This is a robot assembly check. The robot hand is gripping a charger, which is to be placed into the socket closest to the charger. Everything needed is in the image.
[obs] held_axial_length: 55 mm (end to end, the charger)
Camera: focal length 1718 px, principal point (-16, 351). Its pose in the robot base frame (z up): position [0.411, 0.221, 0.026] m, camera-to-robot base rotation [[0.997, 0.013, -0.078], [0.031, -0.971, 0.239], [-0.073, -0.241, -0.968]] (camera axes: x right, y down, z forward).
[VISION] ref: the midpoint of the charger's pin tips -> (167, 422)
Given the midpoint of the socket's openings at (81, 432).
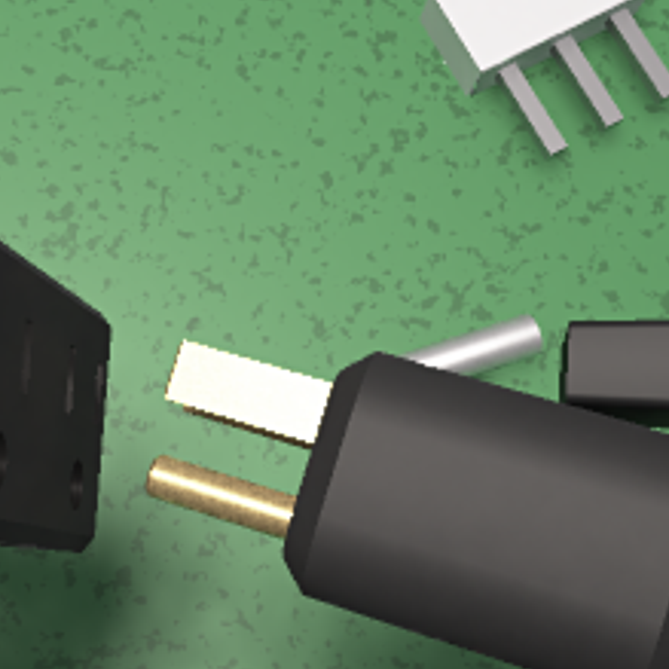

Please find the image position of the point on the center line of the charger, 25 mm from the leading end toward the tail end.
(394, 492)
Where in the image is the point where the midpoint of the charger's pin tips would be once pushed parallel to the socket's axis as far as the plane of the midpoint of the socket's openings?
(75, 416)
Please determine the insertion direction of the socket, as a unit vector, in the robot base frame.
[-0.97, 0.09, -0.22]
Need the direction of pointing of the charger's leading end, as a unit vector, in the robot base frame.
[-0.94, 0.31, -0.15]
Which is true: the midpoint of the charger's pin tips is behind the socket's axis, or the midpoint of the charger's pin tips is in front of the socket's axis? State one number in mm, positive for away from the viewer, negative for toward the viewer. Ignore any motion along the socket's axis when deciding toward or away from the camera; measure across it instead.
-3.0
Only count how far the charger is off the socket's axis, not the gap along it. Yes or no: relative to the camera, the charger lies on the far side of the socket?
No
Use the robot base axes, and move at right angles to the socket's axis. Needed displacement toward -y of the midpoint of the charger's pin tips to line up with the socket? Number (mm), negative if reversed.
1.2
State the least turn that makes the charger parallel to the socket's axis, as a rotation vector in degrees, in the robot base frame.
[-3, -4, 13]
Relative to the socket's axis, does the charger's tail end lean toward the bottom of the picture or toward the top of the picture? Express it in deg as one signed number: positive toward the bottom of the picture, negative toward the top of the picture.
14
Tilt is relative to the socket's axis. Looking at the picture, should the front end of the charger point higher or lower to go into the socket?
lower
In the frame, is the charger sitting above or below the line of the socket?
Above
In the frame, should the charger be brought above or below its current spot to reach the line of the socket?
Below
